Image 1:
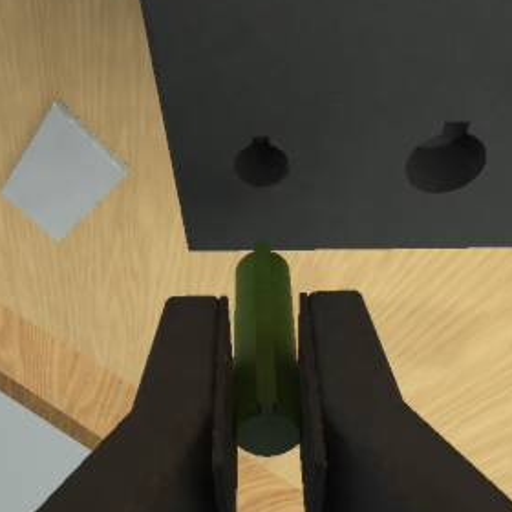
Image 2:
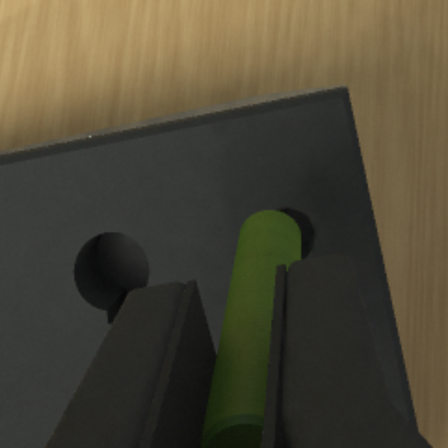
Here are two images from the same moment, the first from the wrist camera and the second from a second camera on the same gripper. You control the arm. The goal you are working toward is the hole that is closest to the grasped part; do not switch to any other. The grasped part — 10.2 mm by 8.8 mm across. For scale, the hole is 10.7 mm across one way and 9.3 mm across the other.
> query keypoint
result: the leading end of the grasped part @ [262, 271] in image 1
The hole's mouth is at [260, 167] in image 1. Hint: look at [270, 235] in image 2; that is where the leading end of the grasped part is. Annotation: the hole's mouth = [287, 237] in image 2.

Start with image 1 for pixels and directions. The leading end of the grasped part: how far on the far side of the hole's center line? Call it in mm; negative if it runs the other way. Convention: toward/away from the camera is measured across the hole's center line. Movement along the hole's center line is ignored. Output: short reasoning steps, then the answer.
Image 1: tip at [262, 271], hole at [260, 167]
Image 2: tip at [270, 235], hole at [287, 237]
Let g be the gap along the axis, d the offset away from image 1's camera, and s the offset to the right in image 1
s ≈ 0.5 mm
In image 1 it looks 15.8 mm out along the axis: 0.68 g + 0.73 d = 15.8
In image 2 it looks 0.4 mm out along the axis: 0.26 g - 0.89 d + 0.36 s = 0.4
Solving: g = 17.9 mm, d = 5.0 mm
Answer: 5.0

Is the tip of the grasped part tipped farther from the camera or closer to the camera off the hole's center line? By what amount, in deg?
18° farther

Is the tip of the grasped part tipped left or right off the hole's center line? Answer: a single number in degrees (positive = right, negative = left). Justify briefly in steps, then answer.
Tip at [262, 271]
30 mm back along its center line: [267, 405]
If it were straight, that would be at [260, 444]
The difference has a component of 5.7 px right
At about 7.55 px/mm, that's 5.7 / 7.55 = 0.8 mm
Its tail end leans asin(0.8 / 30) = 2° that way, so its tip points left
Answer: -2
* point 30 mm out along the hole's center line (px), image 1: [258, 316]
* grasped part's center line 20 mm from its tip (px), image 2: [259, 337]
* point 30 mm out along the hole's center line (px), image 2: [272, 303]
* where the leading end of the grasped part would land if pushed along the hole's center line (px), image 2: [279, 207]
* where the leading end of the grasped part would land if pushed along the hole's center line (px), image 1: [263, 189]
